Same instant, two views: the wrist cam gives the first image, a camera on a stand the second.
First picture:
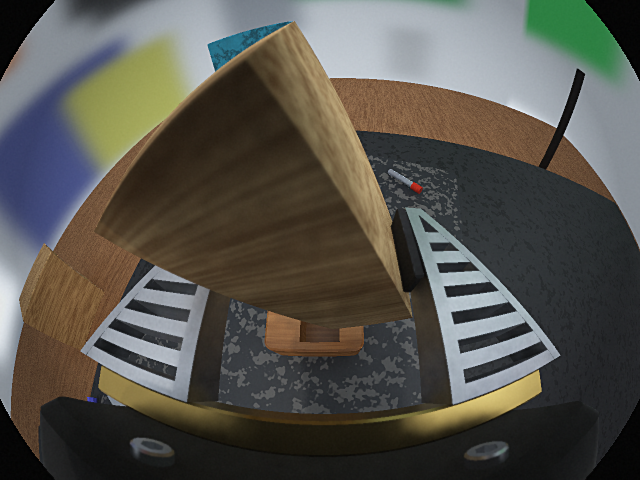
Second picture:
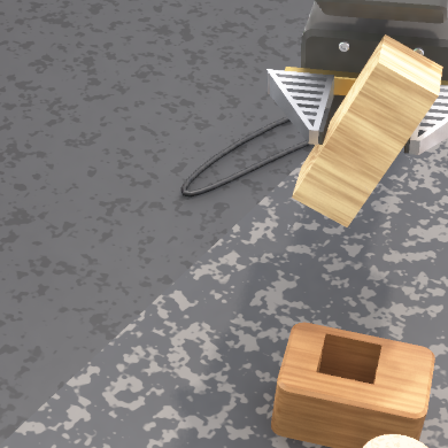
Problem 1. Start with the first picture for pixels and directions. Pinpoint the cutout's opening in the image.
(319, 323)
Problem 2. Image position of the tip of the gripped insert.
(367, 285)
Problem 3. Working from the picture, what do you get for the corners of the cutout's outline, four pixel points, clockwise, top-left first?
(301, 305), (338, 304), (339, 341), (299, 342)
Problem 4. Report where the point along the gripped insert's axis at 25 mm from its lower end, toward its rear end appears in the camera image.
(343, 261)
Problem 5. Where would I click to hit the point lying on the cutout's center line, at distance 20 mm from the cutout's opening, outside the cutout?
(316, 316)
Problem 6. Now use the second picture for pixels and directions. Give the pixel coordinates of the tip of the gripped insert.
(323, 196)
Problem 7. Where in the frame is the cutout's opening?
(349, 358)
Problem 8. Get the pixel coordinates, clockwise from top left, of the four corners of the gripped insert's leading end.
(301, 166), (354, 195), (347, 227), (291, 197)
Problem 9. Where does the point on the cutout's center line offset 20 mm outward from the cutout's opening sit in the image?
(355, 330)
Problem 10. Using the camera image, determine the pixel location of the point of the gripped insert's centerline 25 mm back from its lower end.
(350, 156)
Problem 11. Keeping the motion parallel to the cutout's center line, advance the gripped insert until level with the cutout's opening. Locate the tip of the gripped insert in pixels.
(301, 335)
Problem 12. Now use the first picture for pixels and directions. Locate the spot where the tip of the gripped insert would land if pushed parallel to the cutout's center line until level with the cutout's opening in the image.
(355, 334)
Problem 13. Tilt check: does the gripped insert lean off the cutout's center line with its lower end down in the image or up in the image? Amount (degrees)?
5° up
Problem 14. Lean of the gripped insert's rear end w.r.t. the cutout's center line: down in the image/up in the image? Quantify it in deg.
5° down
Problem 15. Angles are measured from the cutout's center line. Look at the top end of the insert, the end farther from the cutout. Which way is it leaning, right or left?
Left
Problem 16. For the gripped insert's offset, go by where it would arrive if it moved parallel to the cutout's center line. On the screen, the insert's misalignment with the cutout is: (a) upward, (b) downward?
(b) downward
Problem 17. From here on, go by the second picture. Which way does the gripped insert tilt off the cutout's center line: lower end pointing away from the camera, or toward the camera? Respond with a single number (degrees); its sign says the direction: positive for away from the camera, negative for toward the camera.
-5
